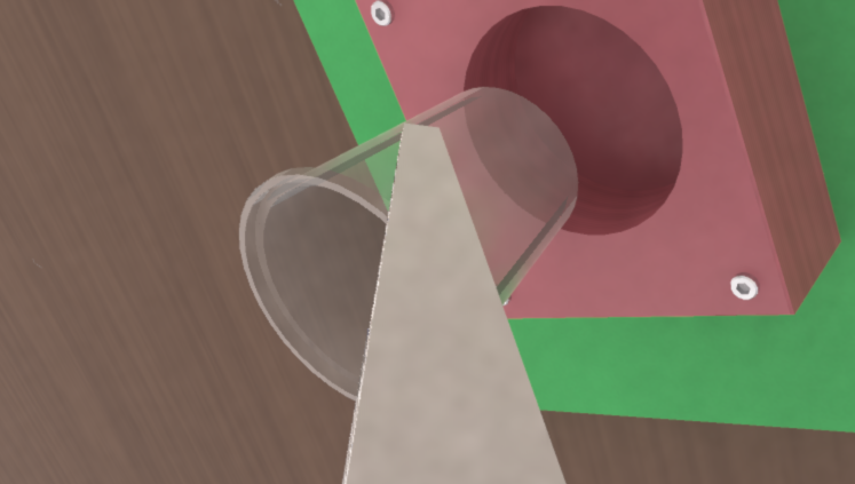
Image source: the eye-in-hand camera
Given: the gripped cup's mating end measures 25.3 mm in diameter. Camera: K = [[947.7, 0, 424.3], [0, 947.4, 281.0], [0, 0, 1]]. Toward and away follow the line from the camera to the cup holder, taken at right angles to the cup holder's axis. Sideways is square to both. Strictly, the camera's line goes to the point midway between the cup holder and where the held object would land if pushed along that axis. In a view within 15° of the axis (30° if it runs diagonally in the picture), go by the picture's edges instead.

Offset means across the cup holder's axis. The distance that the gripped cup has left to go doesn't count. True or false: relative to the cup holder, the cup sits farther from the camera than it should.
True
